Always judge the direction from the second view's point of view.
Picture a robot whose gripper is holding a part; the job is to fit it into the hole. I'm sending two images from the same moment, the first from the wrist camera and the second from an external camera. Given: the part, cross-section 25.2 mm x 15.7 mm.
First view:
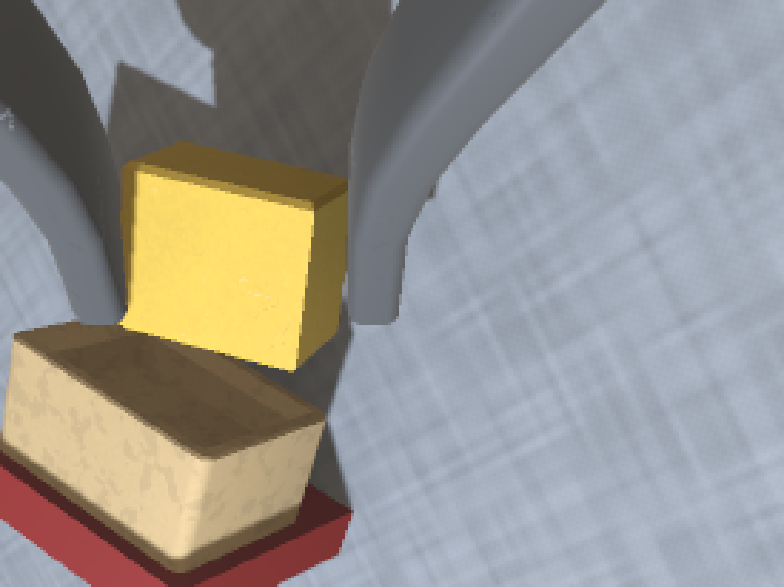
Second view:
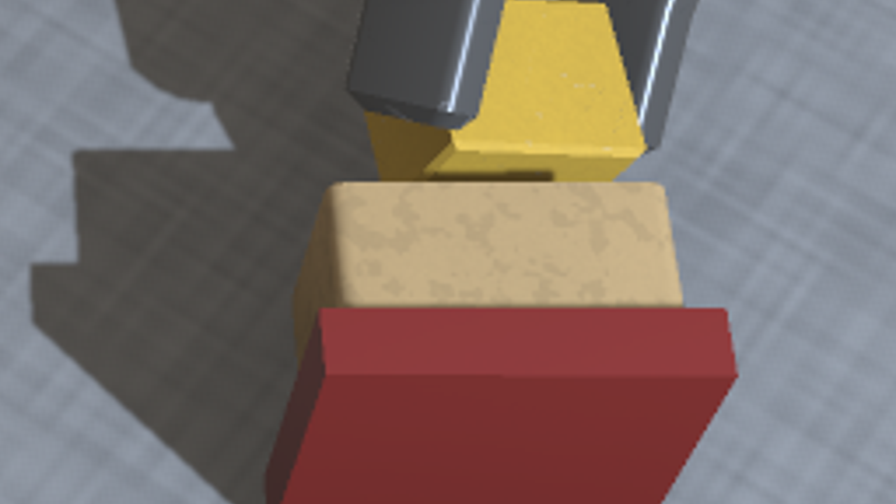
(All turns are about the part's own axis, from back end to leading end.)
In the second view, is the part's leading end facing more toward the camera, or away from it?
toward
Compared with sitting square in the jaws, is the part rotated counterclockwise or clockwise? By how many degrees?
counterclockwise, 20°
